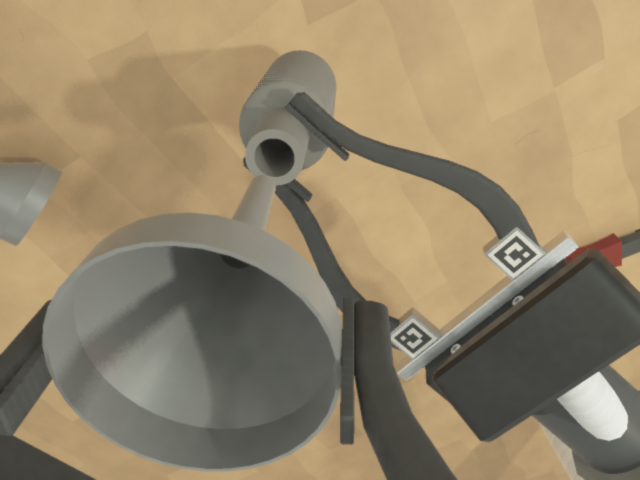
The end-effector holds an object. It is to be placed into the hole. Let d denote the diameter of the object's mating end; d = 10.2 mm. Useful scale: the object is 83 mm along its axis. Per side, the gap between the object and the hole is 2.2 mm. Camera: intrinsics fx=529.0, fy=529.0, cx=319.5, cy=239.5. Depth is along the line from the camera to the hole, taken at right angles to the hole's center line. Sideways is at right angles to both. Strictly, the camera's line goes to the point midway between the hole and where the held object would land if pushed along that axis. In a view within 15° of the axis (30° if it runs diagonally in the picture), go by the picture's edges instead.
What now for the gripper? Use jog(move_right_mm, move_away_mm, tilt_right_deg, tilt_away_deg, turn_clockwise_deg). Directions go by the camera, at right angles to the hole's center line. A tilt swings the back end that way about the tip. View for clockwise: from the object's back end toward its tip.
jog(0.3, 0.7, 0, 0, 0)
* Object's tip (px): x=262, y=187
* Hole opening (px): x=274, y=158
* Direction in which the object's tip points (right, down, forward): [0.05, -0.48, 0.88]
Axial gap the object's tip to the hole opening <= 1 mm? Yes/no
No
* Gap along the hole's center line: 29 mm
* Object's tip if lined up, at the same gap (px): x=262, y=189
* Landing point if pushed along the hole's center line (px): x=274, y=156
